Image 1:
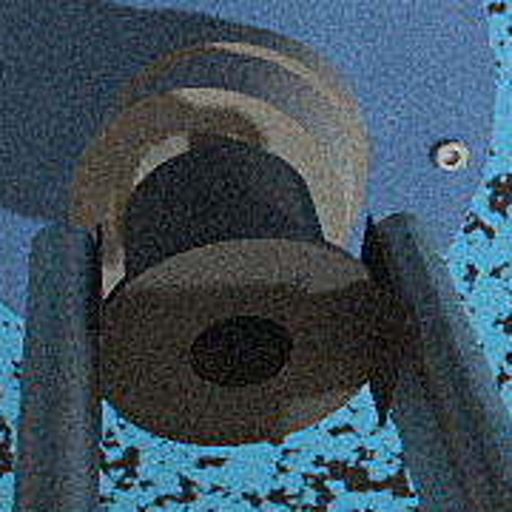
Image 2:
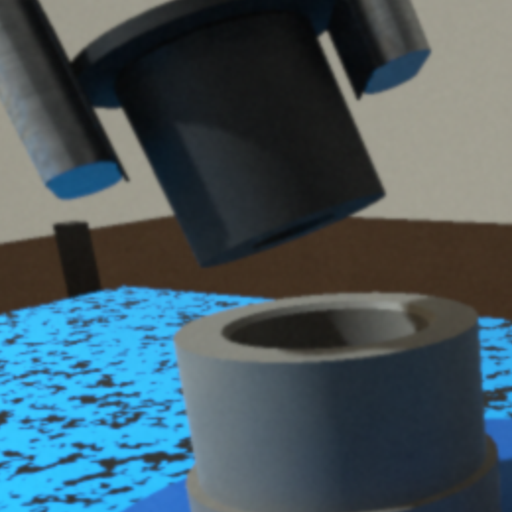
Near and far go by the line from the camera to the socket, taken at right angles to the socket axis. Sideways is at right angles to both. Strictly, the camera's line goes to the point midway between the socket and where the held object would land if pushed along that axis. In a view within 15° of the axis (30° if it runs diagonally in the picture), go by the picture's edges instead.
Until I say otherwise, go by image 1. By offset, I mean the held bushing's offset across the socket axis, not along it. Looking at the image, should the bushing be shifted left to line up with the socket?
Yes

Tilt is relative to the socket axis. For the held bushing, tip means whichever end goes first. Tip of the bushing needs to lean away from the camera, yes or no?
Yes

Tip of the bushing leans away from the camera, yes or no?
No

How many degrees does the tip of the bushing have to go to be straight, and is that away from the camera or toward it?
8.6°, away from the camera

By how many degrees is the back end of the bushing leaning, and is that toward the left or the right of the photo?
20.1°, toward the right.

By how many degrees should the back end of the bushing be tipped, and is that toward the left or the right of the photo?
20.1°, toward the left.

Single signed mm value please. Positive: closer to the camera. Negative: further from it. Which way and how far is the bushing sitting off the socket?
8.5

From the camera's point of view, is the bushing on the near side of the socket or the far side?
The near side.
